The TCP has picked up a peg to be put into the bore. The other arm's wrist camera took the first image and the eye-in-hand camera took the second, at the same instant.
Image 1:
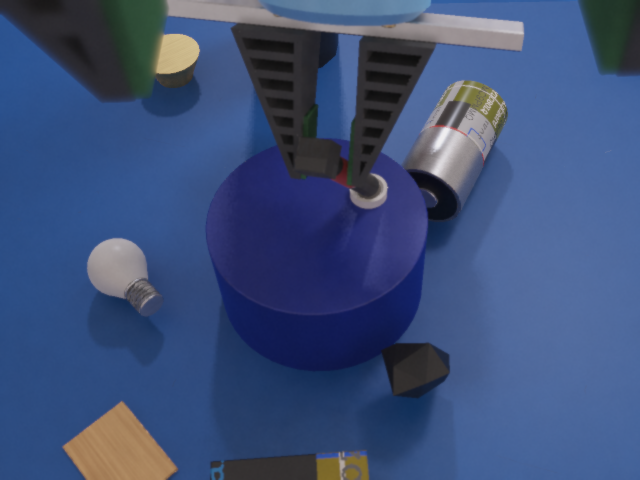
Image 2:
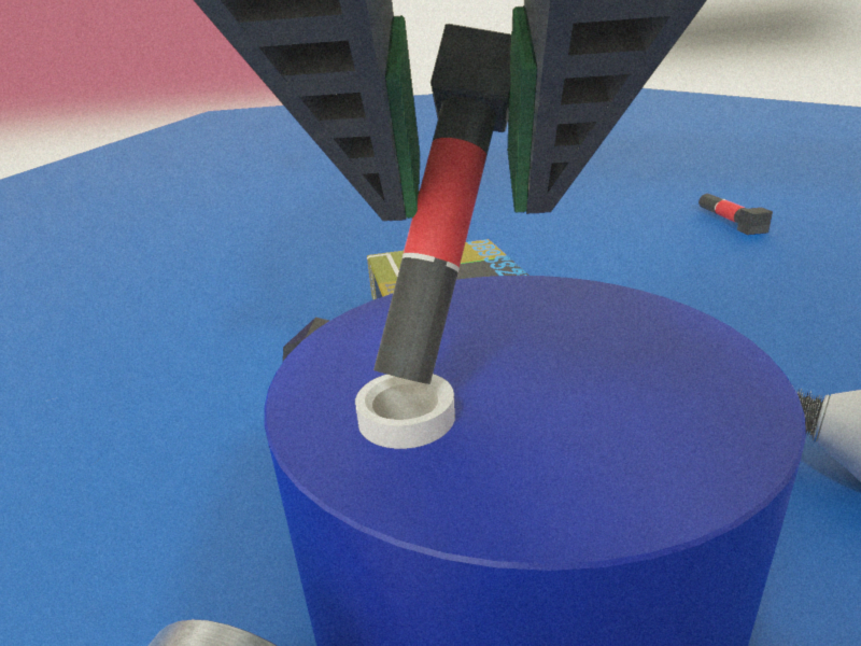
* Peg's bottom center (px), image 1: [368, 185]
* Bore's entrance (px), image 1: [368, 187]
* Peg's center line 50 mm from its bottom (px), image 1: [314, 156]
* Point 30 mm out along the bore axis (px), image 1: [368, 134]
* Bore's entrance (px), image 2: [404, 396]
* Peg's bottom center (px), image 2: [402, 377]
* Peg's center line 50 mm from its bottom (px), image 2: [480, 66]
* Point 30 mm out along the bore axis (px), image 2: [384, 197]
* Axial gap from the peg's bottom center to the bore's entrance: 3 mm
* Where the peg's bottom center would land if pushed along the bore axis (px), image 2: [403, 391]
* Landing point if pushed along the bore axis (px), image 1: [368, 190]
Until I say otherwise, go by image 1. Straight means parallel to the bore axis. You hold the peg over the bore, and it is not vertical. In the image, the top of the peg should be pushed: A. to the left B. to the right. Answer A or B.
B
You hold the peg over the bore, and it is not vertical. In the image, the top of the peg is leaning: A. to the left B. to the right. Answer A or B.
A
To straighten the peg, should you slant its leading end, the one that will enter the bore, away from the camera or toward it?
toward
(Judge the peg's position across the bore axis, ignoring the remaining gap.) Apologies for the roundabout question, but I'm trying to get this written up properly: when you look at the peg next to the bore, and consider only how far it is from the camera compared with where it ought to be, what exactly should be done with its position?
Move it farther from the camera
